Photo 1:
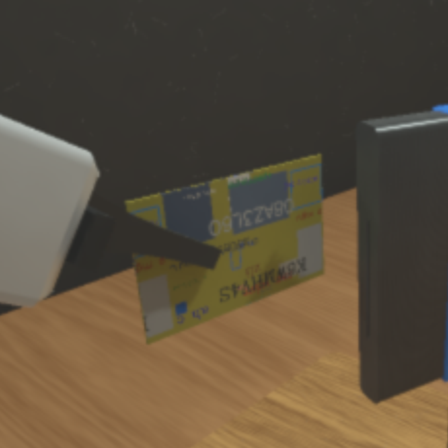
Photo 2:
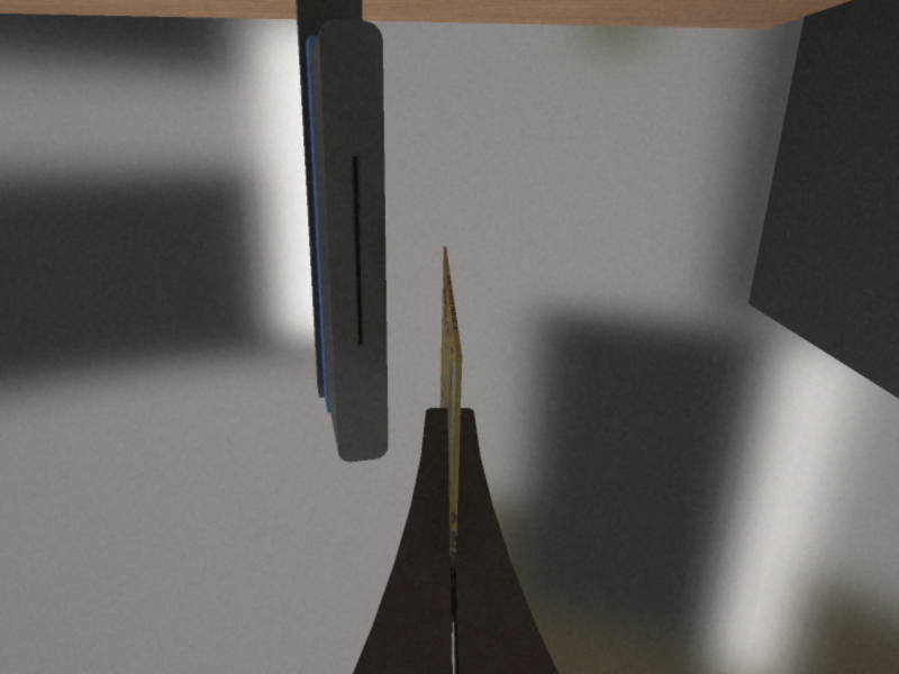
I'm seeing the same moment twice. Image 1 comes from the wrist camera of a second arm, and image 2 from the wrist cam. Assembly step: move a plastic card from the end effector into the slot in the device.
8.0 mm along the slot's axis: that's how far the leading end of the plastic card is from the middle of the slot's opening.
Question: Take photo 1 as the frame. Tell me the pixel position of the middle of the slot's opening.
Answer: (367, 281)
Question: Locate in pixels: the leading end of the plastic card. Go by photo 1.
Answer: (322, 216)
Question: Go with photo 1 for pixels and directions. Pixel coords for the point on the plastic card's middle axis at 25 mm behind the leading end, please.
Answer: (276, 231)
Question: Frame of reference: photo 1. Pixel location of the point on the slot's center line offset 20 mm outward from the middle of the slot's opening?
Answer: (326, 293)
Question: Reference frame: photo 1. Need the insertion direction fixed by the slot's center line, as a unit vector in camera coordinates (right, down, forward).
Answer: [0.82, -0.24, 0.51]
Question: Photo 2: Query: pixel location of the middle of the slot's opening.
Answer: (358, 255)
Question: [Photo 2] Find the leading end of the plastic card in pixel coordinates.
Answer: (443, 336)
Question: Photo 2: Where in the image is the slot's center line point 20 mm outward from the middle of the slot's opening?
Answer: (367, 270)
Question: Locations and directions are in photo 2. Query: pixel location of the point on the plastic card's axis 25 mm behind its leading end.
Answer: (445, 368)
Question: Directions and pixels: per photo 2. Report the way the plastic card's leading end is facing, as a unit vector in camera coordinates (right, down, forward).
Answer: [-0.04, -0.35, 0.94]
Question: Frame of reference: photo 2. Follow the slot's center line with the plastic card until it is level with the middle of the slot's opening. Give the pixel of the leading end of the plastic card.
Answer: (436, 328)
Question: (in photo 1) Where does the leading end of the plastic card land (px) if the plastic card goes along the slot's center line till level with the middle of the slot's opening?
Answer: (338, 213)
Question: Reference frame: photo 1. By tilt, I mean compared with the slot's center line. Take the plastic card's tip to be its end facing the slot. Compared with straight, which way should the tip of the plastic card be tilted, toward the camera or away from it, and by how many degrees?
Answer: Toward the camera, 12°
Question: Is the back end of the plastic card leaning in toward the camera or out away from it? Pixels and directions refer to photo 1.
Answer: toward
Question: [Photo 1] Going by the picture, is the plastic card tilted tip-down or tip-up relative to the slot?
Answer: tip-up
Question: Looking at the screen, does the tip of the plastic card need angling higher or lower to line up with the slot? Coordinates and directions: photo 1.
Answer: Lower
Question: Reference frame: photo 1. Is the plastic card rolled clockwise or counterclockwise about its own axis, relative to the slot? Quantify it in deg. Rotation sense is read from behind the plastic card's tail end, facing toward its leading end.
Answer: 0°
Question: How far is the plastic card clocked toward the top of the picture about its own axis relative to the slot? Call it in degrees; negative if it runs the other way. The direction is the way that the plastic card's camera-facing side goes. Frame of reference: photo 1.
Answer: 0
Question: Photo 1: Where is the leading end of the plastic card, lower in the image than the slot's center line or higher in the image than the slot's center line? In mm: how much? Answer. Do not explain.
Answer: 32 mm higher
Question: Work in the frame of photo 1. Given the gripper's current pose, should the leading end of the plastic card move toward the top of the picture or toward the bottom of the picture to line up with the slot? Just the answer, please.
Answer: Down
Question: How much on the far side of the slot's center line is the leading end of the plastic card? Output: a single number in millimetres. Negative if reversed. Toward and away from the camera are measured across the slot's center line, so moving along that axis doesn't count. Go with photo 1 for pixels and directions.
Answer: 11
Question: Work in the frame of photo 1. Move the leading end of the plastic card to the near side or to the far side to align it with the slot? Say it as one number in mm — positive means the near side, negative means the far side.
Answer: 11
